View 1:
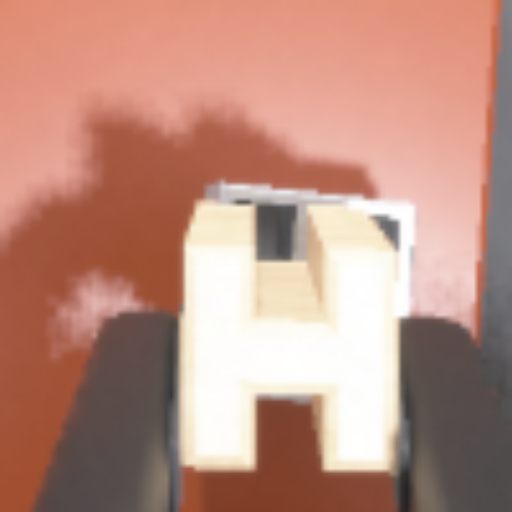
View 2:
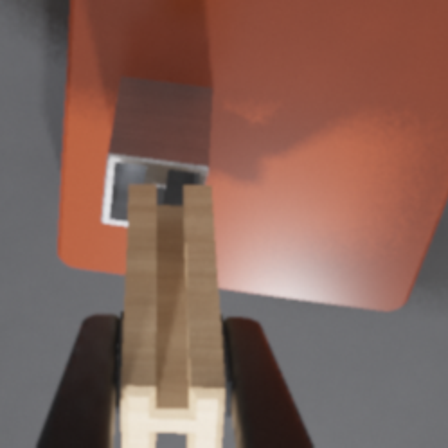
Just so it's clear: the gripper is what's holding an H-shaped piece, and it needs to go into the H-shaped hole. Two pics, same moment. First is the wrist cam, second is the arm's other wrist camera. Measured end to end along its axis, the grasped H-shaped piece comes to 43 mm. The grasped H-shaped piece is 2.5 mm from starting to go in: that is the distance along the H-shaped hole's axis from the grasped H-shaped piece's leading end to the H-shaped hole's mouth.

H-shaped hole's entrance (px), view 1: (311, 296)
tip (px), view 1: (278, 288)
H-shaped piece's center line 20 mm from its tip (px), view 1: (282, 316)
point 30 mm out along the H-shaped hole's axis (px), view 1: (354, 314)
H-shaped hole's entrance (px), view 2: (153, 197)
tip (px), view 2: (169, 211)
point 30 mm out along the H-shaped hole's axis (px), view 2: (137, 338)
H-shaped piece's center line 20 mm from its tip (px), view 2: (170, 298)
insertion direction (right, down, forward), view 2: [0.12, -0.59, 0.80]
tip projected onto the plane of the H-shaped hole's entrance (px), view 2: (170, 201)
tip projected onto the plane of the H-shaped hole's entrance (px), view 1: (276, 287)

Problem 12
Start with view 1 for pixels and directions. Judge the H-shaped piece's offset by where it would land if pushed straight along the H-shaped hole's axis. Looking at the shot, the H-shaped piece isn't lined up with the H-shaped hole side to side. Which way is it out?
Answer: Left

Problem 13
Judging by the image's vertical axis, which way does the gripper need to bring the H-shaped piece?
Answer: Down

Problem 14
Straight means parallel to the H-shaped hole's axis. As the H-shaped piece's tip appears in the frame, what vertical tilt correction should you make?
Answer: Tip tilted down

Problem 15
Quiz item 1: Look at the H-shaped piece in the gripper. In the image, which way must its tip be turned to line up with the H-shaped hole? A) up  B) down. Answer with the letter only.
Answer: B

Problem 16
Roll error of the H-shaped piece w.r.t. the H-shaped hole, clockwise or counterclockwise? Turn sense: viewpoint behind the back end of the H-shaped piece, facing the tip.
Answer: counterclockwise

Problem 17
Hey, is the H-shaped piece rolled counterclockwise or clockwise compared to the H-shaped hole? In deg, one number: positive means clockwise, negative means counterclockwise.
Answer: -5

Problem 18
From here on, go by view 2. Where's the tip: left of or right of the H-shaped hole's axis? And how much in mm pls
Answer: 3 mm right

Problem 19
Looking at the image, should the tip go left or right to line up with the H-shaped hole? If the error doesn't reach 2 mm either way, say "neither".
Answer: left
